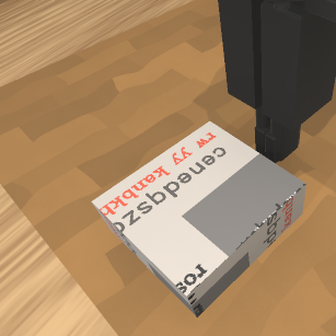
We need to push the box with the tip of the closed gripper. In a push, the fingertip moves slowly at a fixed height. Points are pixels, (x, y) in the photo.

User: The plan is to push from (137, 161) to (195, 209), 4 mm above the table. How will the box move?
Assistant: It slides along with almost no turn.
